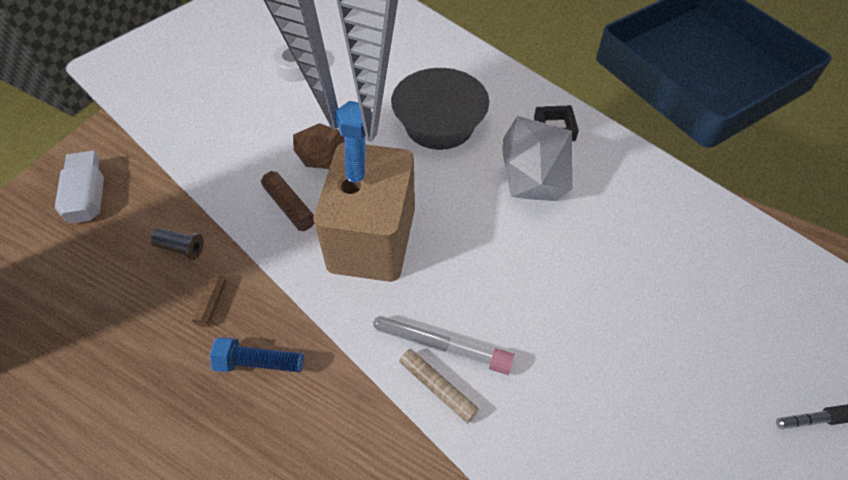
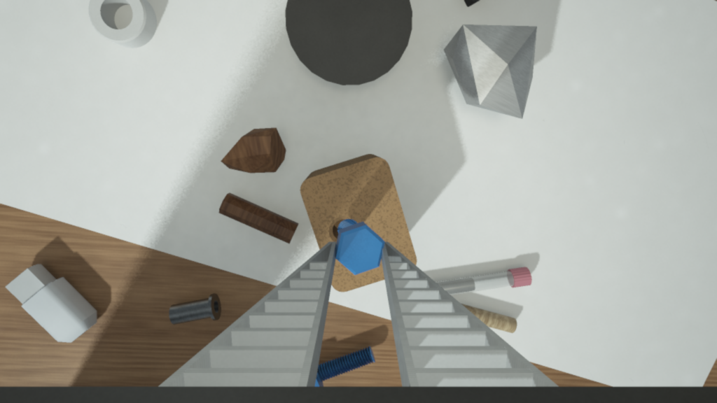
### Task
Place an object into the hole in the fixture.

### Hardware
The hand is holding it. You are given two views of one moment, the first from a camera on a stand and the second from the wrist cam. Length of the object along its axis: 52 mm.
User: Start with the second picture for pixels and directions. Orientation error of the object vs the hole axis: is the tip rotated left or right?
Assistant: left
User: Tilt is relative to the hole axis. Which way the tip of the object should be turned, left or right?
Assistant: It should be turned to the right.
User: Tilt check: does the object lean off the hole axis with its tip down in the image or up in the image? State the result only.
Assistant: down
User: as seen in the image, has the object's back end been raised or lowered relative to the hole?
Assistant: it's been raised.
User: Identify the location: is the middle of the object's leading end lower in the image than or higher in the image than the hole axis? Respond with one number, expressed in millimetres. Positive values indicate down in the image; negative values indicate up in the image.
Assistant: -2.5
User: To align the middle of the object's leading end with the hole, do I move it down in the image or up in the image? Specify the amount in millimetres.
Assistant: down, 2.5 mm
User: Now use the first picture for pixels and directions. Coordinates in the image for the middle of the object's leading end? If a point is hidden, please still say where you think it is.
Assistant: [355, 175]
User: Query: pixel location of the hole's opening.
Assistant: [350, 183]
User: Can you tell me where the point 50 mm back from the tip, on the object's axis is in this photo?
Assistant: [354, 114]
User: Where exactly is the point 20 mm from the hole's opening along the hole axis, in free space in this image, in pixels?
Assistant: [347, 162]
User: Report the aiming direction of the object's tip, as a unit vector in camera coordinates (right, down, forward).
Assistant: [-0.09, 0.57, 0.81]
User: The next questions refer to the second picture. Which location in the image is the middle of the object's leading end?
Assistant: [348, 229]
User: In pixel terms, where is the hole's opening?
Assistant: [343, 231]
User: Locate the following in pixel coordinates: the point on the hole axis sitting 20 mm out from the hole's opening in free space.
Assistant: [344, 240]
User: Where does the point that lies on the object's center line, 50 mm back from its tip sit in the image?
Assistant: [360, 249]
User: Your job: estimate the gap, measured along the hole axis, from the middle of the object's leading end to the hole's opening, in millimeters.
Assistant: 6.7 mm
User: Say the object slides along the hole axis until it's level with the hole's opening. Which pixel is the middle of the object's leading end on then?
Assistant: [348, 226]
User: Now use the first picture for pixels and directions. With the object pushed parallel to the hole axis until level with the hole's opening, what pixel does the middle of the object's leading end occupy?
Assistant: [356, 182]
